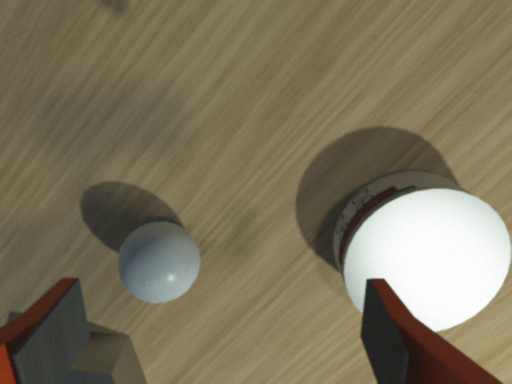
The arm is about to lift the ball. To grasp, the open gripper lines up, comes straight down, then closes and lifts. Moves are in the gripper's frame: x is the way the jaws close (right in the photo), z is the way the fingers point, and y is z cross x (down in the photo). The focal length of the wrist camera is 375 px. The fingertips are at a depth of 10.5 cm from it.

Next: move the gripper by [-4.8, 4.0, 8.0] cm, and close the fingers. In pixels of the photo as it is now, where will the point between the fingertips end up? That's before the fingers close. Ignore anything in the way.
[147, 277]

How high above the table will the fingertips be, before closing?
3.8 cm

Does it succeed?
No
